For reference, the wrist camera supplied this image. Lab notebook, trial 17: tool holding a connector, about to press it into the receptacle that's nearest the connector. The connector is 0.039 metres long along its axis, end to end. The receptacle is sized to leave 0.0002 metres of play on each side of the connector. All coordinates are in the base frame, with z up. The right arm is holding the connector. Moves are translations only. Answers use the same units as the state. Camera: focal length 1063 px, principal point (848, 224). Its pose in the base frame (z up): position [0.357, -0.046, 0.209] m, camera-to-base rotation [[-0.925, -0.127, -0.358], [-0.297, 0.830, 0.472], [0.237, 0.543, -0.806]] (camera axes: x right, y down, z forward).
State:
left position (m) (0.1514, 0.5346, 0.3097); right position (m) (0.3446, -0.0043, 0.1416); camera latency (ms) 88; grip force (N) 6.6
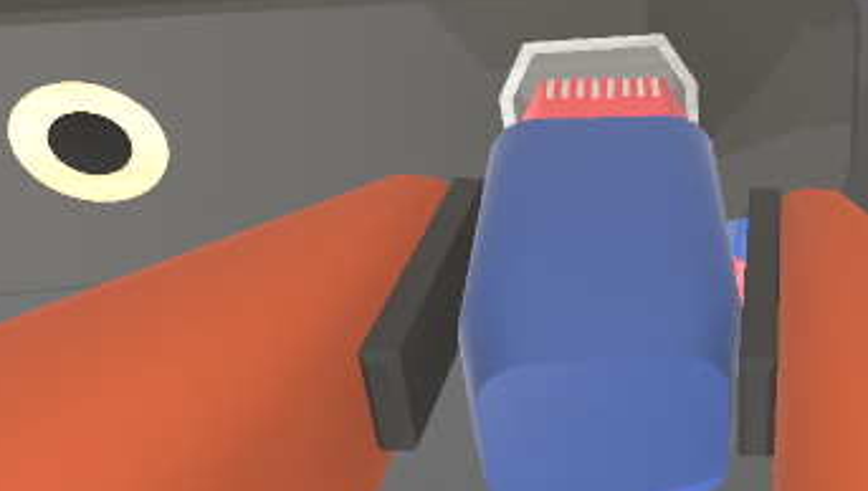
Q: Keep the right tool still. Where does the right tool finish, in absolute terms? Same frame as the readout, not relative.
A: (0.3446, -0.0043, 0.1416)
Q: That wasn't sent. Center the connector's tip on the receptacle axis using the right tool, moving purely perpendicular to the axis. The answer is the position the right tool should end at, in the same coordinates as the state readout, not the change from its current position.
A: (0.3454, -0.0064, 0.1416)
